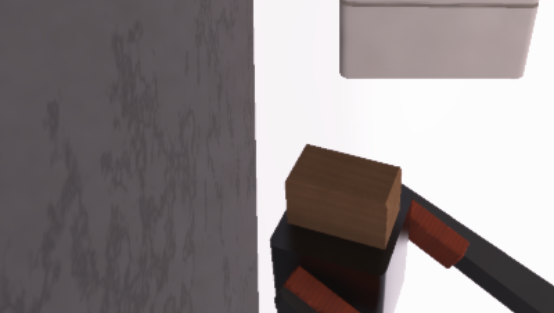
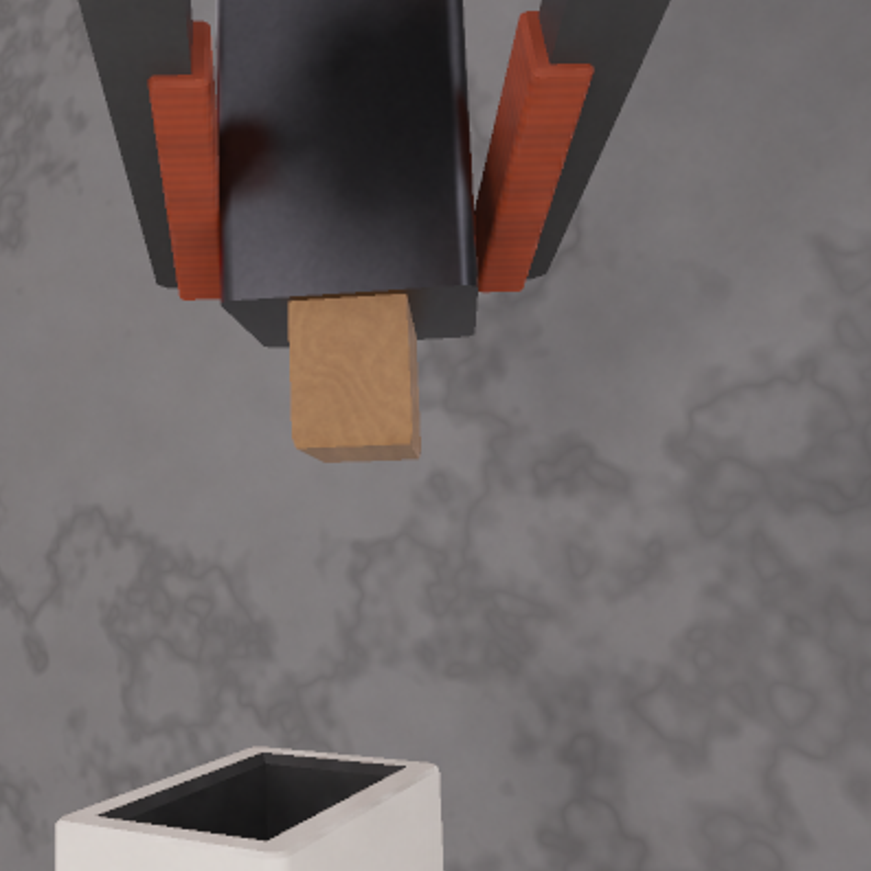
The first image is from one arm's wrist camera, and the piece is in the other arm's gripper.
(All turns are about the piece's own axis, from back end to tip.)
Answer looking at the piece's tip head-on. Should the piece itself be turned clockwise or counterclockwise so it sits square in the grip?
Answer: Clockwise

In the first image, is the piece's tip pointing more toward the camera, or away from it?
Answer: Toward

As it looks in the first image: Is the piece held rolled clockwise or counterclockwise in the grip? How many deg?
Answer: 10° counterclockwise

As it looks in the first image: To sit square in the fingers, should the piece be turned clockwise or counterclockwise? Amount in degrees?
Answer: 10° clockwise
